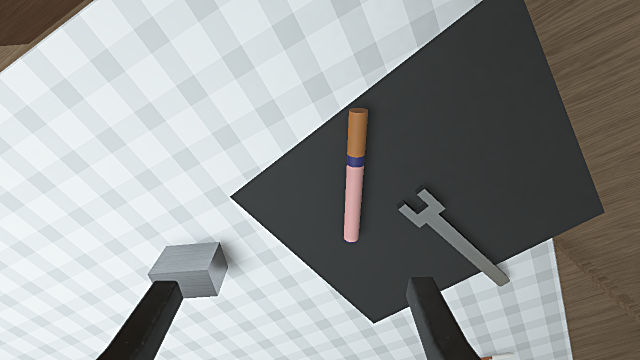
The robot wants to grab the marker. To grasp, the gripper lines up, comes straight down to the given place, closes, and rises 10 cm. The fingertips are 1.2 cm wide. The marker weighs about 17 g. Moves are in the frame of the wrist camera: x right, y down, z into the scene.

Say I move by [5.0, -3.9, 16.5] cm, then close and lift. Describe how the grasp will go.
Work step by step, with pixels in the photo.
Open fingertips: [314, 185] and [406, 184]
Their height above the table: 0.8 cm
Way in: clear.
The fingers overlap it by 0.8 cm from their tips.
Width at the pads: 1.5 cm
Once gripped, the pads press on it head-on.
Weight: about 17 g
Center of mass: [354, 181], 0.3 cm horizontally from the middle of where it's gripped
The pads can hold that.
Answer: It's held firmly, and lifts cleanly.
